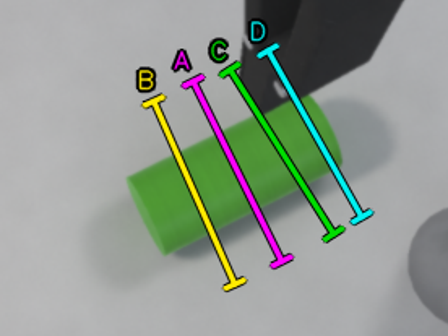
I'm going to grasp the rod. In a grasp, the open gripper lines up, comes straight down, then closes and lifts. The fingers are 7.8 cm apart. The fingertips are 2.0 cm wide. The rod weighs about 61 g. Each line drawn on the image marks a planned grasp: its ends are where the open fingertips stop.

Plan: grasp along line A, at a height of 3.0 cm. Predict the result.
It slips out of the fingers as they lift.
